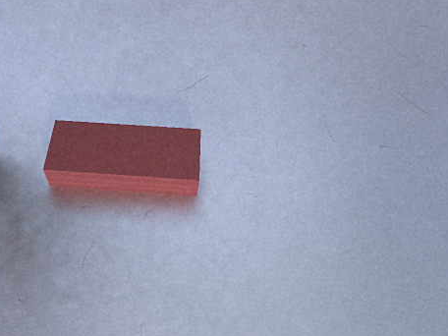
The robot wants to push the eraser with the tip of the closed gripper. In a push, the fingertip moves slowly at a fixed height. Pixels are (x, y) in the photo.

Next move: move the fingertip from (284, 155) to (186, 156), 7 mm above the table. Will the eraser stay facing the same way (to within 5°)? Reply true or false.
true

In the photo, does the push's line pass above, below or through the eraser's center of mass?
Through it

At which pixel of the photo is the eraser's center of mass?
(124, 157)
